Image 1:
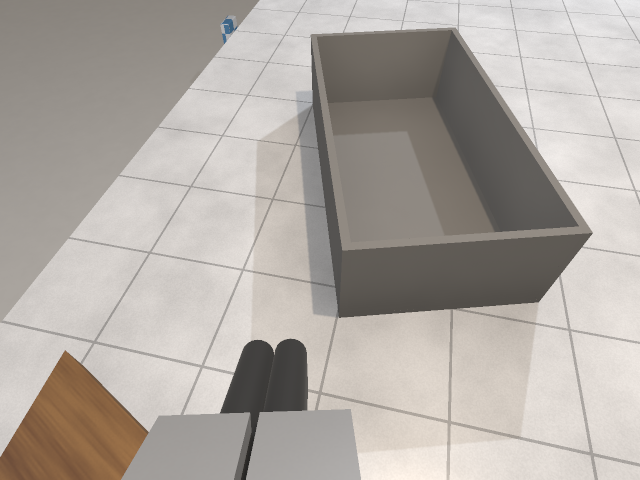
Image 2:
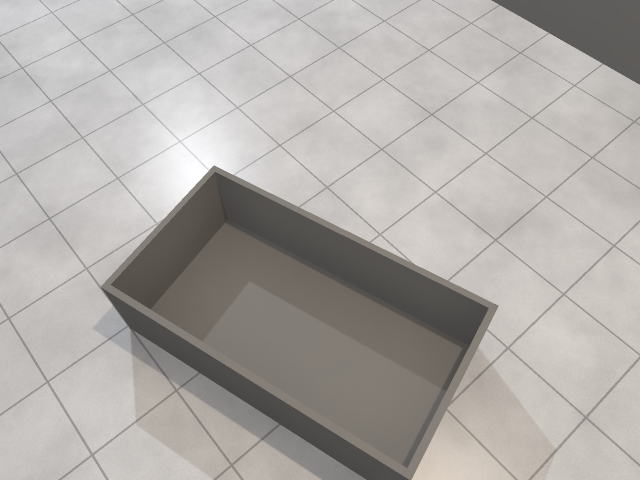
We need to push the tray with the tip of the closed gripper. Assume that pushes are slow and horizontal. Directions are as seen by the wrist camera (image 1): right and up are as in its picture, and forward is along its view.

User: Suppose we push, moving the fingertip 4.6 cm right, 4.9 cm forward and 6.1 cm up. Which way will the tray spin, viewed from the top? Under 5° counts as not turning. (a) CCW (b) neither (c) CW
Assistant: b
